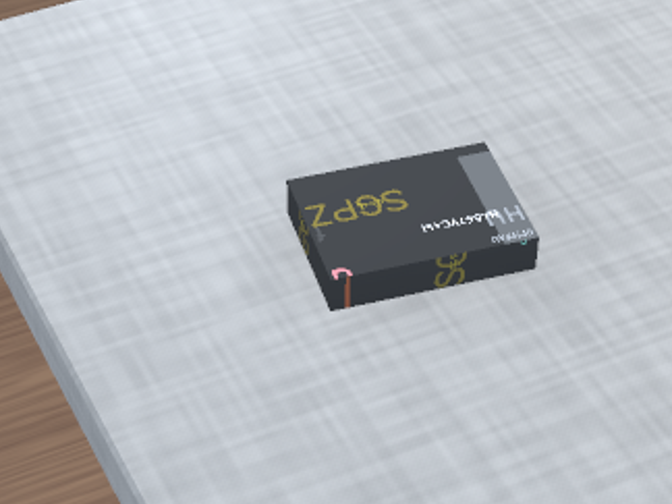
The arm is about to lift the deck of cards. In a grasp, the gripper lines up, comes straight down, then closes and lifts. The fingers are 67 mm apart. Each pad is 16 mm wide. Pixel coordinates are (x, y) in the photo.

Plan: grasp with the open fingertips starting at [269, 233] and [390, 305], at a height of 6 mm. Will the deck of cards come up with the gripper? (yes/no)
no
